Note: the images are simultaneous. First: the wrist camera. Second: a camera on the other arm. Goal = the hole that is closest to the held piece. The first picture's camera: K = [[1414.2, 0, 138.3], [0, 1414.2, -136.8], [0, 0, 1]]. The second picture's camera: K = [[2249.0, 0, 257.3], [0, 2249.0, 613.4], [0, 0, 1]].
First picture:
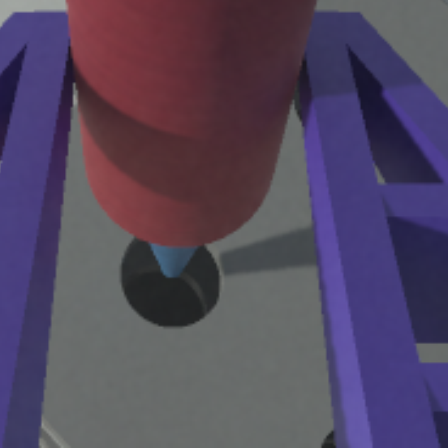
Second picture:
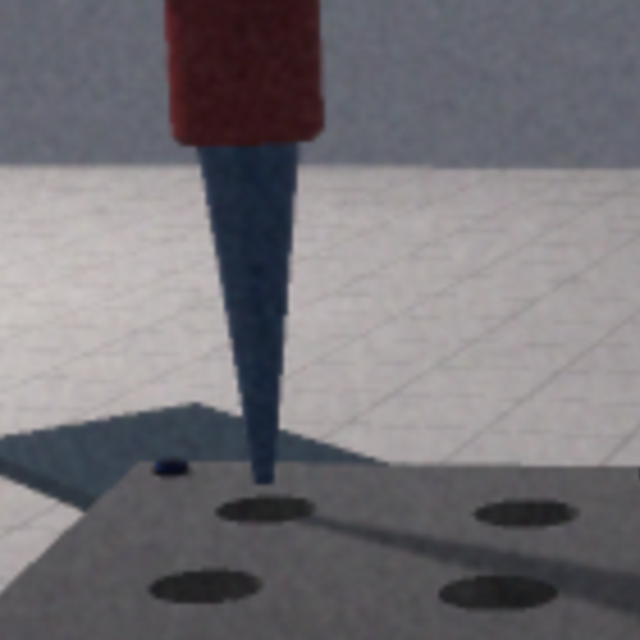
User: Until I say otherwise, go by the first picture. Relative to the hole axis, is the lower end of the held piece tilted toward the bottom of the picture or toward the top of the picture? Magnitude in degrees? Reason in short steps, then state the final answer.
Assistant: Lower end at (172, 267)
50 mm back along its center line: (183, 90)
If it were straight, that would be at (220, 109)
The difference has a component of 18.7 px toward the top of the picture
At about 13.06 px/mm, that's 18.7 / 13.06 = 1.4 mm
Its rear end leans asin(1.4 / 50) = 2° that way, so its lower end points toward the bottom of the picture
Answer: 2° down
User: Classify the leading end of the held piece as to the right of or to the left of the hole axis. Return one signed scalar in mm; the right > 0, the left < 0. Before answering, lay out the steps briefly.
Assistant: Lower end at (172, 267), hole at (172, 274)
Gap along the axis ≈ 2.9 mm
Pushed straight in, it lands at (170, 274)
Its miss has a component of 2.1 px to the left
Scale that way ≈ 9.43 px/mm
Offset = 2.1 / 9.43 = 0.2 mm
Answer: -0.2
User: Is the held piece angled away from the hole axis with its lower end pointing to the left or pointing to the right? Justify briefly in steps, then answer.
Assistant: Lower end at (172, 267)
50 mm back along its center line: (183, 90)
If it were straight, that would be at (220, 109)
The difference has a component of 36.2 px to the left
At about 13.6 px/mm, that's 36.2 / 13.6 = 2.7 mm
Its rear end leans asin(2.7 / 50) = 3° that way, so its lower end points to the right
Answer: right
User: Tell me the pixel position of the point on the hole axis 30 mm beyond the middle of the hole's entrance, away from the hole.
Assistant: (196, 195)
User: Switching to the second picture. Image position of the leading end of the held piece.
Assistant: (264, 482)
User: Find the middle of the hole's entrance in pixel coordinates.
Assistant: (266, 509)
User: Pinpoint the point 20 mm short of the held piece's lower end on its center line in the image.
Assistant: (255, 293)
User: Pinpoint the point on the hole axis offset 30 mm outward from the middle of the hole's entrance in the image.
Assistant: (254, 226)
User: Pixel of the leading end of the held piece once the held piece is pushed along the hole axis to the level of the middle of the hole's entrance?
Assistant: (265, 509)
